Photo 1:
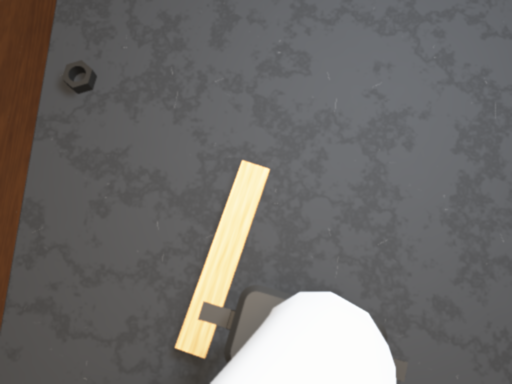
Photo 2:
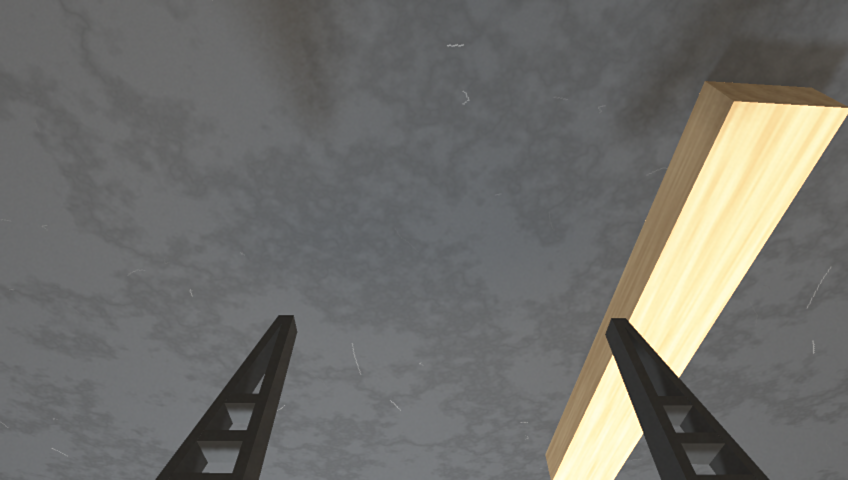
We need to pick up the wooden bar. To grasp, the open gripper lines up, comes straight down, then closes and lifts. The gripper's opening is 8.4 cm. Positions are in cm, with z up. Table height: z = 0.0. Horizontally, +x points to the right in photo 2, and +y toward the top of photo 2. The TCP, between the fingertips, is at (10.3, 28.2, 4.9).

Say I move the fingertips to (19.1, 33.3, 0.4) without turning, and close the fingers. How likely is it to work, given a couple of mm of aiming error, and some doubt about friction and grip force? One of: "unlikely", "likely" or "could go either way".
could go either way

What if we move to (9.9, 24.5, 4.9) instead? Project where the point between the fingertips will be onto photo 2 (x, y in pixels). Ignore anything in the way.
(433, 403)

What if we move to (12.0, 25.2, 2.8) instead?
(493, 338)

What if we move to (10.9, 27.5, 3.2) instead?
(468, 295)
